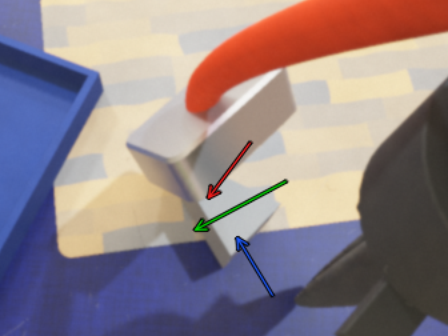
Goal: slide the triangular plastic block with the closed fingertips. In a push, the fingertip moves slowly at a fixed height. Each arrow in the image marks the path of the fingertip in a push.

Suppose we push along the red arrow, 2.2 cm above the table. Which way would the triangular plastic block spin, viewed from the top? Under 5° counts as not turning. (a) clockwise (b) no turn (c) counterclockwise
c
